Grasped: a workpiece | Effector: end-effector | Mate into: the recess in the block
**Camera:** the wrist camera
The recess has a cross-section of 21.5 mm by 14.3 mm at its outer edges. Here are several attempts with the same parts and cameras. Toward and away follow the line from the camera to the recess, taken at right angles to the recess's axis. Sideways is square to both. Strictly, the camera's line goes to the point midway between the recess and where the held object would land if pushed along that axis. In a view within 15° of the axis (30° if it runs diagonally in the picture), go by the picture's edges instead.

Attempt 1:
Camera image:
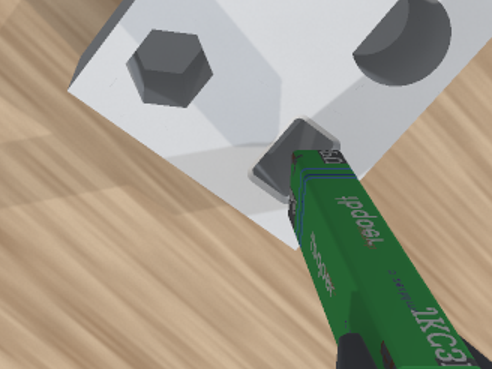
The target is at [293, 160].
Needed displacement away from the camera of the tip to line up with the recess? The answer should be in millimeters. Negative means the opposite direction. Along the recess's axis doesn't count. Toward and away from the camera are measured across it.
-4.3
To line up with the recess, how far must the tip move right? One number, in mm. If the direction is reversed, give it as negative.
-2.1
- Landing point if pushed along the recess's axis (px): [306, 169]

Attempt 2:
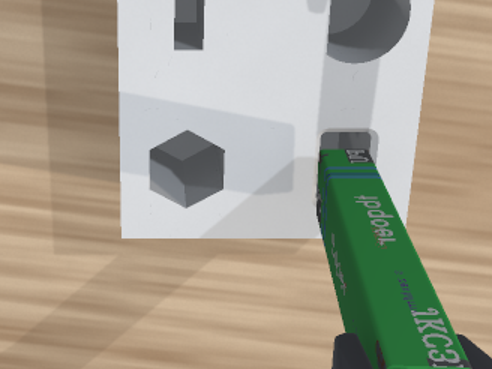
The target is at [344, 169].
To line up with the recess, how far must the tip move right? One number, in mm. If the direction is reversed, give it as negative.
2.5
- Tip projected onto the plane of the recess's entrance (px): [335, 171]

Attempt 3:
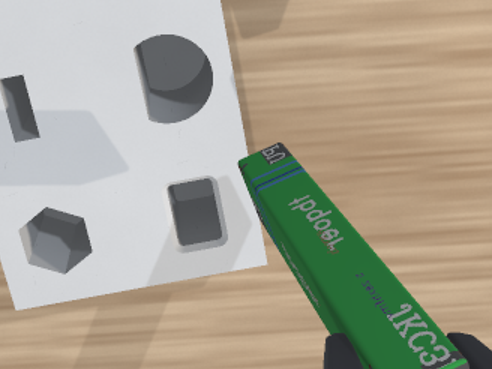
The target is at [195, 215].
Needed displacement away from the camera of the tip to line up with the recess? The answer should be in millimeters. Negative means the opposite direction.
16.5
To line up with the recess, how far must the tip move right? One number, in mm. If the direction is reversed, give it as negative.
-23.5
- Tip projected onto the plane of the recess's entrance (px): [259, 150]

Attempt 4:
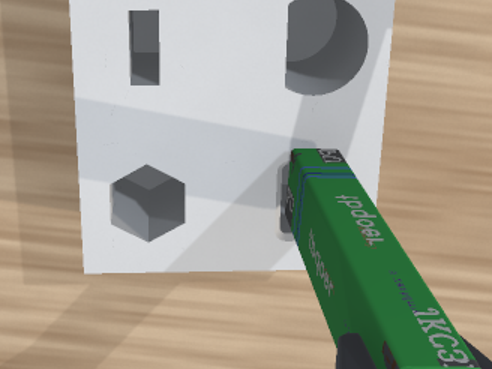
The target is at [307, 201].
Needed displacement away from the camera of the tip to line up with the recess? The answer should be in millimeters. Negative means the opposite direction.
5.9
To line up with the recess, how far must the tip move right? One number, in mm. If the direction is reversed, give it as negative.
-3.2
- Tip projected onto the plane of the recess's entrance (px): [309, 179]
